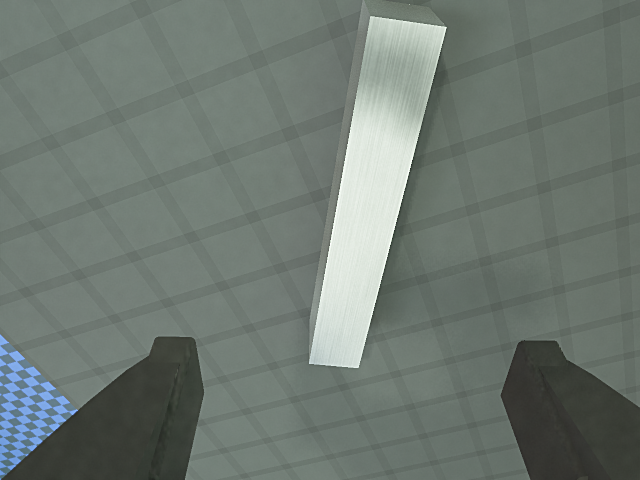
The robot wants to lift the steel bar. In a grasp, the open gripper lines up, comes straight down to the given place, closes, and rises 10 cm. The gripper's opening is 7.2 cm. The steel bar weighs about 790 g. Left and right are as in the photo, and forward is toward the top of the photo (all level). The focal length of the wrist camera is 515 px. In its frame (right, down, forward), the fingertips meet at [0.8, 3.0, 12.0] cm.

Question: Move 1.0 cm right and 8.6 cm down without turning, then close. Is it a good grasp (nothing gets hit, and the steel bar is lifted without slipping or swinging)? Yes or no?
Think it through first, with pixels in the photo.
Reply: Open fingertips: [270, 187] and [463, 190]
Their height above the table: 2.2 cm
Way in: clear.
The fingers overlap it by 0.8 cm from their tips.
Width at the pads: 2.4 cm
Once gripped, the pads press on it about 5° from head-on.
Weight: about 790 g
Center of mass: [360, 210], 1.4 cm horizontally from the middle of where it's gripped
The pads can hold that.
Answer: Yes

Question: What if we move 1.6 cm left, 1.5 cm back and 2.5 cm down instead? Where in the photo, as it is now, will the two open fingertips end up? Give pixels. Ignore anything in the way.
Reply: [167, 334] and [415, 337]

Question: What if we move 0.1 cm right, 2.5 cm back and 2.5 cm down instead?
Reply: [231, 359] and [470, 361]

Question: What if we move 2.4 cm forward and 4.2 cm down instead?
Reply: [217, 189] and [479, 193]
